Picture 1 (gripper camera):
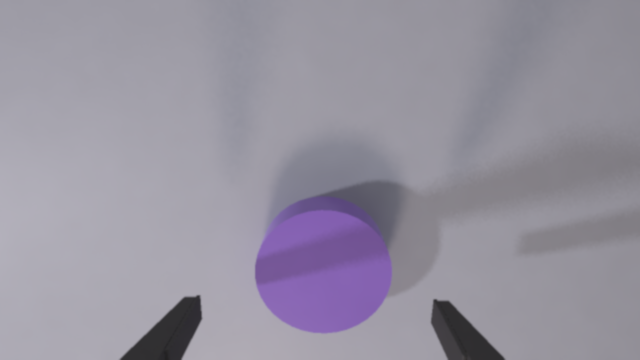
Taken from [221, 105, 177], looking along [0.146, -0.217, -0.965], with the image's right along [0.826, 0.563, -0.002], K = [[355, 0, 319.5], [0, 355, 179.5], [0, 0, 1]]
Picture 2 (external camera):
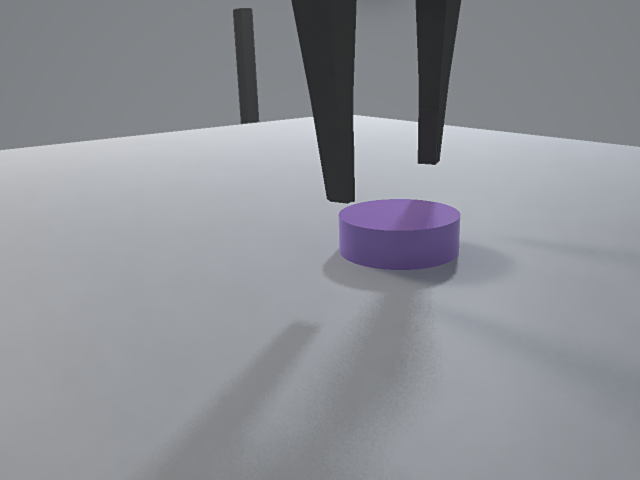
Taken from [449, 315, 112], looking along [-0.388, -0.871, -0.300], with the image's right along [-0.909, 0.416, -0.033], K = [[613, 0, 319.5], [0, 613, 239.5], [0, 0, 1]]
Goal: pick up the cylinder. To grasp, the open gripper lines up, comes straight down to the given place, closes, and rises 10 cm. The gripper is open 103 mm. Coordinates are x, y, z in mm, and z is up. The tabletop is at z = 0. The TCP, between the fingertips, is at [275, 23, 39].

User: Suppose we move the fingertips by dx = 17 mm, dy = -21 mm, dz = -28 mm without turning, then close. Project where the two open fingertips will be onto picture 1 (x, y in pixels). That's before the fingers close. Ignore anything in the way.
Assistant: [227, 318] and [416, 321]

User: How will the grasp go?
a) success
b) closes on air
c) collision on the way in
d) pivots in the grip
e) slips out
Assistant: e
